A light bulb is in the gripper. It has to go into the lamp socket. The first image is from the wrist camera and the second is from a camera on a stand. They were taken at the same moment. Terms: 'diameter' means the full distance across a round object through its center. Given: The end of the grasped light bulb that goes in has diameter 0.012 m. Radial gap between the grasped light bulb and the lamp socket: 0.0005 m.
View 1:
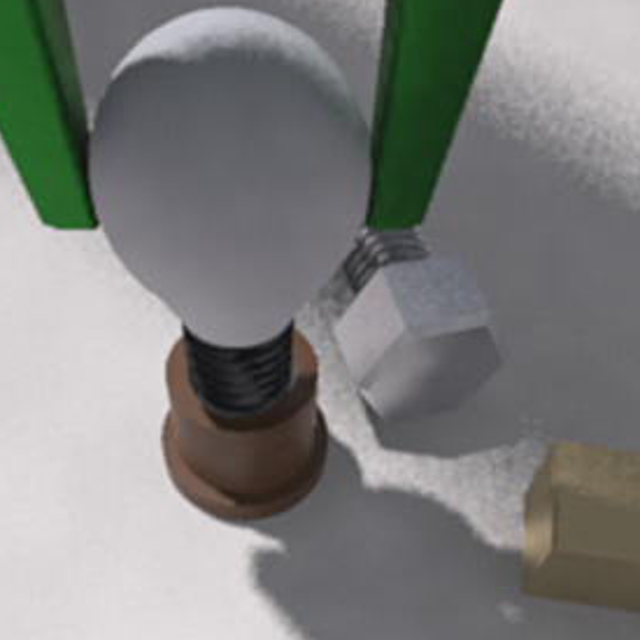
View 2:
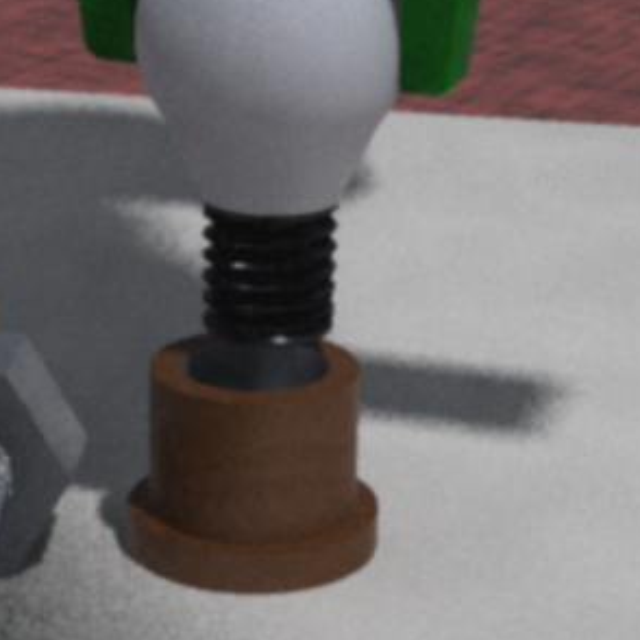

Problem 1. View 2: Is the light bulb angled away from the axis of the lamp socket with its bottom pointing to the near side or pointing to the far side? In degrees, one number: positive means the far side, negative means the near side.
-1
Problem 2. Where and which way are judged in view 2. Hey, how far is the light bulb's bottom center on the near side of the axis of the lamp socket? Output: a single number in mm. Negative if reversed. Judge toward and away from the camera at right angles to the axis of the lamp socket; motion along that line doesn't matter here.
-3.1
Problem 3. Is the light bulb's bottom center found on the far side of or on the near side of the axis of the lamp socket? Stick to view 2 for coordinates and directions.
far side
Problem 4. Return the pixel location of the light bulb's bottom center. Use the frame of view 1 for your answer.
(240, 377)
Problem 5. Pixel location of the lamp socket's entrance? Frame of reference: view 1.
(241, 369)
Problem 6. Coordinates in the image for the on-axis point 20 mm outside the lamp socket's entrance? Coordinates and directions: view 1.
(235, 231)
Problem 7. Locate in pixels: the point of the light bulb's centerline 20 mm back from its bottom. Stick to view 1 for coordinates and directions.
(234, 236)
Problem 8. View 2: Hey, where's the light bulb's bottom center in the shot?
(268, 327)
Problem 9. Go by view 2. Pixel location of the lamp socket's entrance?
(255, 365)
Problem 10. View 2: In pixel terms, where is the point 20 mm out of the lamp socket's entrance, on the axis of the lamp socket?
(259, 143)
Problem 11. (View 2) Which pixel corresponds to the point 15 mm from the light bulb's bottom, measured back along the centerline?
(271, 162)
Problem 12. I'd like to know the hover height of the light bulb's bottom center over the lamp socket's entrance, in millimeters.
2.4
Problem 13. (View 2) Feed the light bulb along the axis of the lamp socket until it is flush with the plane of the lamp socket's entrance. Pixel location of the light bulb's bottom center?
(267, 352)
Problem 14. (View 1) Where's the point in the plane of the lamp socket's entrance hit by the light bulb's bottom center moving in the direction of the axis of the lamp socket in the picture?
(241, 391)
